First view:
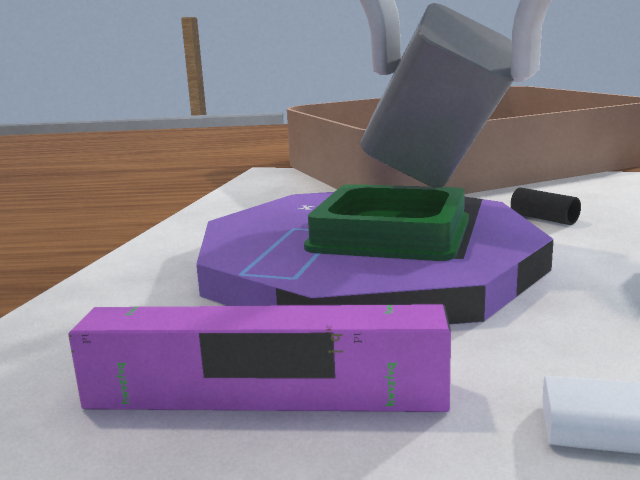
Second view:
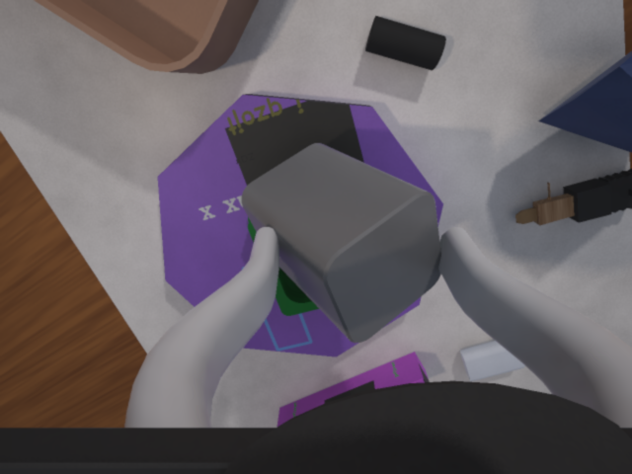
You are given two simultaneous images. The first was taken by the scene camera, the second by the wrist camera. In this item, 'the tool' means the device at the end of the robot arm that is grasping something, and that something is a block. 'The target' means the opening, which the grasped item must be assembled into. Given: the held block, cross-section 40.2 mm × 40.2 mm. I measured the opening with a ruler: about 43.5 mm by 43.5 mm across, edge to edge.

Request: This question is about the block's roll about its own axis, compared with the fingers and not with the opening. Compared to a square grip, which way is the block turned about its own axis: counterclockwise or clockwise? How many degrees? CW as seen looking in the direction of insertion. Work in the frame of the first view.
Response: counterclockwise, 21 degrees
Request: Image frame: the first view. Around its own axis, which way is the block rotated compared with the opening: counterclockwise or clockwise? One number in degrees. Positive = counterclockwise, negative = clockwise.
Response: +6
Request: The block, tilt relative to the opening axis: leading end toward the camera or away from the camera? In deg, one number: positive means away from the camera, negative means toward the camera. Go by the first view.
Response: +24
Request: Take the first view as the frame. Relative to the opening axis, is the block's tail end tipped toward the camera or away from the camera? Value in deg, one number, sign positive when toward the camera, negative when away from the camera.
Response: +24
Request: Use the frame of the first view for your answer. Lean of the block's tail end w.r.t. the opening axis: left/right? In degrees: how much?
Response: right, 26 degrees
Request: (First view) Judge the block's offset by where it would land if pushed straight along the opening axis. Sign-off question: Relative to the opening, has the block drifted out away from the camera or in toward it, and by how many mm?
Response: Out away from the camera, 31.1 mm
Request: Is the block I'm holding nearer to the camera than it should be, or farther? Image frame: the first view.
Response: It's farther than it should be.
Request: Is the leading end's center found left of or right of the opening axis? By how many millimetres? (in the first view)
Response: right, 7.4 mm
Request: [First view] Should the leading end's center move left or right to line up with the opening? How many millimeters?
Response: left, 7.4 mm
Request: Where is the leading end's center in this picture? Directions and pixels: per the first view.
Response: [407, 148]
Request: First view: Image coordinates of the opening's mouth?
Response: [390, 201]
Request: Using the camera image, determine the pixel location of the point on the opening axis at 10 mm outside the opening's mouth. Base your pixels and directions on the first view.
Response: [389, 177]
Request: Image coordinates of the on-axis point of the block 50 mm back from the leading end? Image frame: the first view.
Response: [464, 50]
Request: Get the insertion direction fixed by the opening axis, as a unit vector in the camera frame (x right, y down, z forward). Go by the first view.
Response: [0.04, 0.95, 0.31]
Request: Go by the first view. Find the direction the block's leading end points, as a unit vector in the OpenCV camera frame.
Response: [-0.35, 0.67, 0.65]
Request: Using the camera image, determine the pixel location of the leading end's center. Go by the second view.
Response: [298, 204]
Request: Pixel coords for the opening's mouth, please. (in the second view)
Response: [318, 258]
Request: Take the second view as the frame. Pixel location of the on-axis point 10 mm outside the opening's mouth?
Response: [318, 267]
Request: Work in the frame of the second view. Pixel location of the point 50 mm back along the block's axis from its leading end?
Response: [380, 265]
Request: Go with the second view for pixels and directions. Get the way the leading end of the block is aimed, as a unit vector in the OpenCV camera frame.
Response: [-0.52, -0.44, 0.73]
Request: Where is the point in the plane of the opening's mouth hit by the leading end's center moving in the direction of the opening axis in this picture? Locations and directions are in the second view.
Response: [300, 194]
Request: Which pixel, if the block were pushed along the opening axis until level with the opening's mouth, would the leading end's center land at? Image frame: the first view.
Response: [407, 183]
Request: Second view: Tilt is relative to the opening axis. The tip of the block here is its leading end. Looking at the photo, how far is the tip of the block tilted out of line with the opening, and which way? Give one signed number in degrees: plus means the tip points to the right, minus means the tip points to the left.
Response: -34°
